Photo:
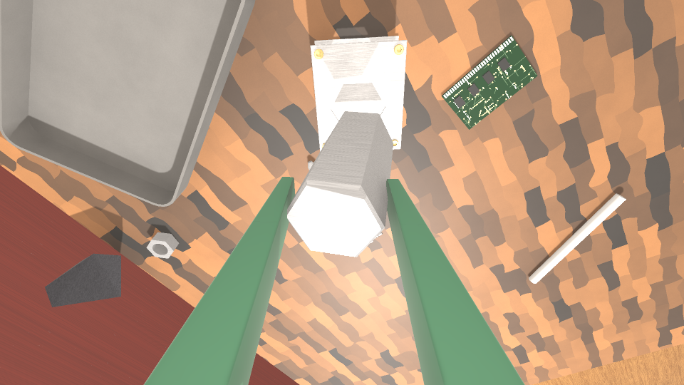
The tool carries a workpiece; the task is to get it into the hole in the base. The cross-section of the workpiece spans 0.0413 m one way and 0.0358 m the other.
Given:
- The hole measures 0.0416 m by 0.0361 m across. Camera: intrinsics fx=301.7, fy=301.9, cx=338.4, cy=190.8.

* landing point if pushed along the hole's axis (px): [357, 116]
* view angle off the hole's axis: 16.1°
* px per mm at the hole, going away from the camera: 1.3
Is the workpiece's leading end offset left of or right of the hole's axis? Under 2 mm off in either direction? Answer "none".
none
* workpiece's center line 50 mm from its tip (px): [347, 178]
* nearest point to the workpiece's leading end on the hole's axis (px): [361, 130]
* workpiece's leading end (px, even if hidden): [360, 139]
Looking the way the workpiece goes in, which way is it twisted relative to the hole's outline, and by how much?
Clockwise, 3.8°
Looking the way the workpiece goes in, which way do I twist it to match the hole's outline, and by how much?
Counterclockwise, 3.8°
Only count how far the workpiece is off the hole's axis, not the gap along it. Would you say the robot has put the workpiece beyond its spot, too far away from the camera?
Yes
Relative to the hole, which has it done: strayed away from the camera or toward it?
away
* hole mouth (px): [358, 108]
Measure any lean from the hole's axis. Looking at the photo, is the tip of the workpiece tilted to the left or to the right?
To the right.
